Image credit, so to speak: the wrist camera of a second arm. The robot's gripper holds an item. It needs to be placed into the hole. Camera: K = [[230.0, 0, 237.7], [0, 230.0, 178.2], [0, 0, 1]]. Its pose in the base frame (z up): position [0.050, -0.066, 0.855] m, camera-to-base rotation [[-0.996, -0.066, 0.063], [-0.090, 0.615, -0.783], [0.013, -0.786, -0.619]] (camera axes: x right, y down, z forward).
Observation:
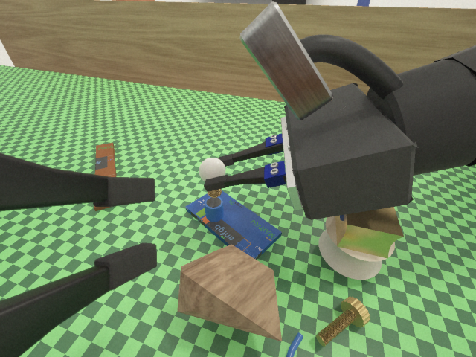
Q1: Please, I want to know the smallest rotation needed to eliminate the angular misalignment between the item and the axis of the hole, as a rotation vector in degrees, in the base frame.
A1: [6, 0, 0]
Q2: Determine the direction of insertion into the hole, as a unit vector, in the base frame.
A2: [0.00, 0.00, -1.00]
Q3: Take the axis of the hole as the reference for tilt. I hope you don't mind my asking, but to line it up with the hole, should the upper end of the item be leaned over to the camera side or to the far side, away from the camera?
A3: Far side
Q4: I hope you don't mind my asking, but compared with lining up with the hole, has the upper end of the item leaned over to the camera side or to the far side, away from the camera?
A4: Camera side
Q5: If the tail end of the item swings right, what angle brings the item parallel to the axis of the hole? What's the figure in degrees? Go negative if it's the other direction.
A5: 1
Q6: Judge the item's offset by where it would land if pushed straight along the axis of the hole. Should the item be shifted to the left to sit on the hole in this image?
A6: Yes
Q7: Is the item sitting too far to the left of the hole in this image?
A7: No
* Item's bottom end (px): [214, 192]
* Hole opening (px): [213, 202]
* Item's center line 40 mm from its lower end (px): [211, 161]
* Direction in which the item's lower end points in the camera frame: [0.00, 0.72, 0.69]
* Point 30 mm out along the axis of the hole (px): [212, 179]
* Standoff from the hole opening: 13 mm
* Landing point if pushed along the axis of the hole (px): [215, 202]
